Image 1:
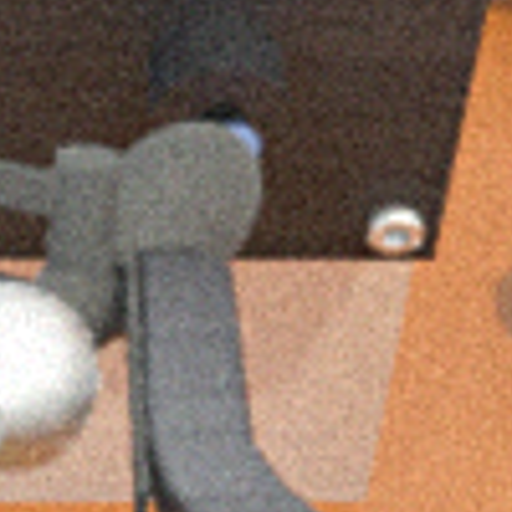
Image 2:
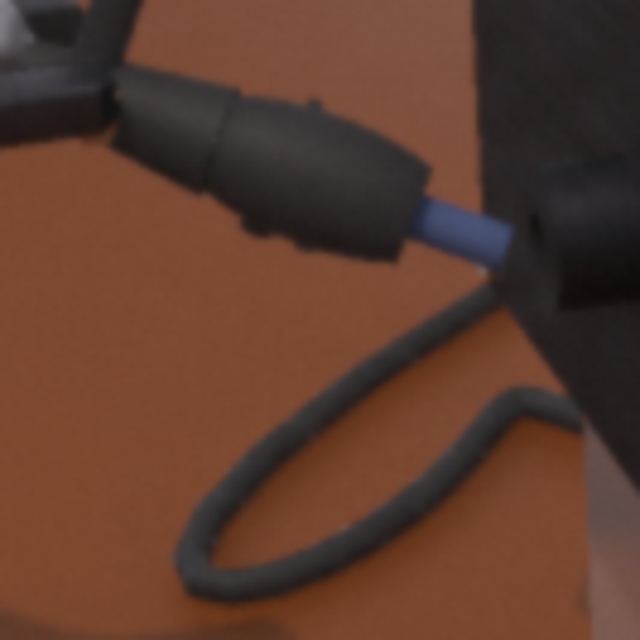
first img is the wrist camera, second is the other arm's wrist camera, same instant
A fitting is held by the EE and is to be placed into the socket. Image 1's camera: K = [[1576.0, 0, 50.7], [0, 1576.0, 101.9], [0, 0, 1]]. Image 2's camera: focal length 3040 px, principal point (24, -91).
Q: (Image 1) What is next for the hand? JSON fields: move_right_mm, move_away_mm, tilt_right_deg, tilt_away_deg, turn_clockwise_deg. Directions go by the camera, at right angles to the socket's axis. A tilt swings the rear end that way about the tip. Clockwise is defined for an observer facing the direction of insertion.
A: {"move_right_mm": -1.3, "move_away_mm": -0.2, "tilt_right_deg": 19, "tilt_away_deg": 26, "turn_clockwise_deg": 0}
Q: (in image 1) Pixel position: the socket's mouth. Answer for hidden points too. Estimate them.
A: (221, 123)
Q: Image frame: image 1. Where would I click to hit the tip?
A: (237, 145)
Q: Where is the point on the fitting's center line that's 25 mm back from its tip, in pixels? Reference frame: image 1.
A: (152, 229)
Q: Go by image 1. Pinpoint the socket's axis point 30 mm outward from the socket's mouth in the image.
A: (250, 347)
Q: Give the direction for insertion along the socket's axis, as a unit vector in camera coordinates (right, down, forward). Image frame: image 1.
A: [0.00, -0.63, 0.78]
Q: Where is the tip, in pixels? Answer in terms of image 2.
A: (505, 250)
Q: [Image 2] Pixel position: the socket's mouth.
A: (537, 240)
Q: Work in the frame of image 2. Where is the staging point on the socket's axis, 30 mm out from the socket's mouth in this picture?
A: (223, 283)
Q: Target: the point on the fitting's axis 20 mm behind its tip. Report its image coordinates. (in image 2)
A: (303, 174)
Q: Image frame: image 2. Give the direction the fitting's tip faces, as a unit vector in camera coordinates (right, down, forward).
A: [0.92, 0.34, -0.18]
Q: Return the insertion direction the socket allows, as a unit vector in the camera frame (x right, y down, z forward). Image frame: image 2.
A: [0.99, -0.12, 0.11]
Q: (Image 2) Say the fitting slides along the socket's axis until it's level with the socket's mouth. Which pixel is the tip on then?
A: (541, 245)
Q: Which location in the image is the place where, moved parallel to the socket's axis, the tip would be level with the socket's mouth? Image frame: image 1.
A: (234, 123)
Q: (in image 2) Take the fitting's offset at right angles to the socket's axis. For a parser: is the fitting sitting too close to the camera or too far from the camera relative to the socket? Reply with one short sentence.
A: It is too close to the camera.
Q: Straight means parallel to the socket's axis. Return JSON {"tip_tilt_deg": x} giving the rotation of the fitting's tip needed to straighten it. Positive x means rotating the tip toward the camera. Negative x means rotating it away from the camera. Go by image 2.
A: {"tip_tilt_deg": -14}
